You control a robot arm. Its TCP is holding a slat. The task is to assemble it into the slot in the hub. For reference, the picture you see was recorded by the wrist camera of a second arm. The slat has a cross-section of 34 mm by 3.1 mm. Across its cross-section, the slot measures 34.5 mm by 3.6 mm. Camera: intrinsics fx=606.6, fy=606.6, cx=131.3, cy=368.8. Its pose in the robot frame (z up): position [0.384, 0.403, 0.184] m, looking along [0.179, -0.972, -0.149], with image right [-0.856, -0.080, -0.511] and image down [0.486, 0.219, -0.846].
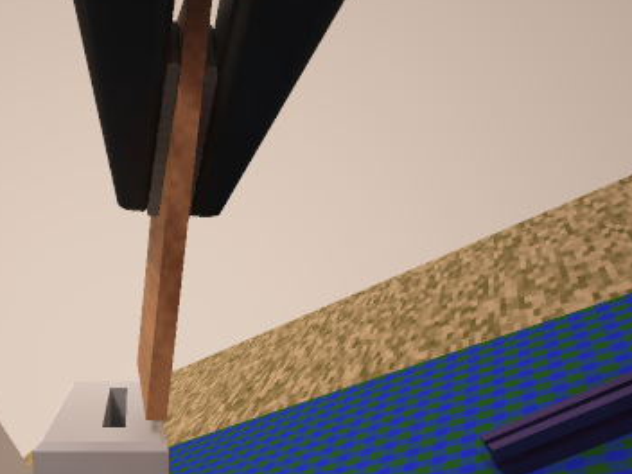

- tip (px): (149, 388)
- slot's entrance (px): (116, 404)
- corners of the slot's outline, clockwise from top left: (110, 387), (127, 387), (125, 427), (102, 427)
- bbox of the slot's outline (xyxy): [102, 387, 127, 427]
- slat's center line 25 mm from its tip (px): (164, 241)
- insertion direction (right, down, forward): [0.00, 0.99, 0.15]
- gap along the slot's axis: 4 mm
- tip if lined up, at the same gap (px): (116, 383)
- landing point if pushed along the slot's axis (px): (149, 410)
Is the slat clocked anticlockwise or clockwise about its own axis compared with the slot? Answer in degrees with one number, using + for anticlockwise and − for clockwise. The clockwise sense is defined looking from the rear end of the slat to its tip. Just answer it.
2
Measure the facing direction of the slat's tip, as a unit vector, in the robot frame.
[0.59, -0.03, -0.81]
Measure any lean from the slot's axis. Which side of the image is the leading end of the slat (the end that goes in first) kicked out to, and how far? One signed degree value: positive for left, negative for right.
5°
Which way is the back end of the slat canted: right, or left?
It's canted right.
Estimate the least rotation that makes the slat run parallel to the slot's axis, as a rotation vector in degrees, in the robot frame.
[5, 6, 3]
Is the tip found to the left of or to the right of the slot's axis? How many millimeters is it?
6 mm right
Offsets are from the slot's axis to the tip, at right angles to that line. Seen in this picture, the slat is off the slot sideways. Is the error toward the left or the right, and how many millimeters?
Toward the right, 6 mm
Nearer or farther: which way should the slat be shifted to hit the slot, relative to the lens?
Farther
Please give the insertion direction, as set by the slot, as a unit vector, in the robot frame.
[0.51, 0.07, -0.86]
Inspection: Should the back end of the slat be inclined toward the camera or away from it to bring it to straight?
The back end should be inclined 6° away from the camera.
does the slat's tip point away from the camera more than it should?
yes
